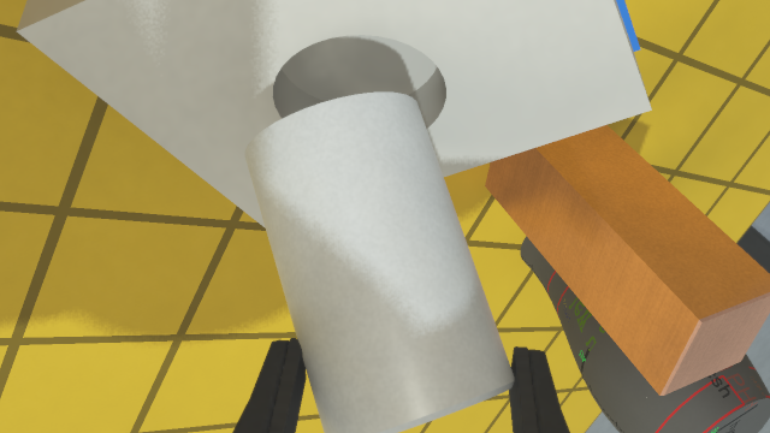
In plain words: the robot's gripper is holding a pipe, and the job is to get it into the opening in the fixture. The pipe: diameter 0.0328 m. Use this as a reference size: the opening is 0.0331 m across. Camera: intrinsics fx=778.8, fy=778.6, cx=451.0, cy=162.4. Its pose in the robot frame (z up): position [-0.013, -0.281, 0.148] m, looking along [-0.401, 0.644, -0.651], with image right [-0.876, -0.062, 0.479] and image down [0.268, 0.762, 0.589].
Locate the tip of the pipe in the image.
[333, 133]
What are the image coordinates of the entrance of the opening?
[360, 97]
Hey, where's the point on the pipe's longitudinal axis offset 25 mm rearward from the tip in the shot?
[374, 261]
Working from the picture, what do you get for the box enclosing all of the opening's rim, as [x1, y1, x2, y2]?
[273, 35, 446, 149]
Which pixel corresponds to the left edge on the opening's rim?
[273, 97]
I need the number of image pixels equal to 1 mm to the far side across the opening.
3.5
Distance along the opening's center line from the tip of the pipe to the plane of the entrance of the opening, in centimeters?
0.92 cm
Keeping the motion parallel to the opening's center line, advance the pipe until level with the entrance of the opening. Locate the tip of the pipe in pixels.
[333, 95]
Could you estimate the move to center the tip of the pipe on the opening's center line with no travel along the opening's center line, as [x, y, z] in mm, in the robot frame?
[-4.7, 0.7, 1.8]
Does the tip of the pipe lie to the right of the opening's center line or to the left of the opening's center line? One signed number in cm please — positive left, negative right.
0.51
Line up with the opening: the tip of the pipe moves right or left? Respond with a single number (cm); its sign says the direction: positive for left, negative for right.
-0.51
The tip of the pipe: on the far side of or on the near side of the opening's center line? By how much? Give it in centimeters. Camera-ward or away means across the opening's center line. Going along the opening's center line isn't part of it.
0.06 cm to the near side
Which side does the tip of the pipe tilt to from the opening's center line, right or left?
left
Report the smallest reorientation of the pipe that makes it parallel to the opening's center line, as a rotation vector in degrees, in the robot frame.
[16, 16, -11]
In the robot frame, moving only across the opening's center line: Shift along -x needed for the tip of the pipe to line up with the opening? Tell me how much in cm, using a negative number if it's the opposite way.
0.47
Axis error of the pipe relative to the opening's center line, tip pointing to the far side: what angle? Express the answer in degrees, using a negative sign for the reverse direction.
-19.3
